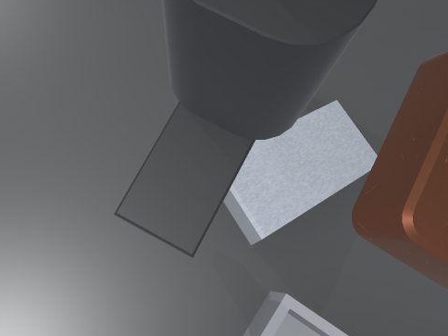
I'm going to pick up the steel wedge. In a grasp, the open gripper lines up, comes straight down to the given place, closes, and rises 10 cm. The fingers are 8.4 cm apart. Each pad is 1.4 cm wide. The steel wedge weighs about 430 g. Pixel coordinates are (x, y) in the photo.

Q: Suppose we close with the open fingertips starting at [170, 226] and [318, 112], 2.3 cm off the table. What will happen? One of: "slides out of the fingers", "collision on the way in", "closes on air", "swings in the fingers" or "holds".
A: slides out of the fingers
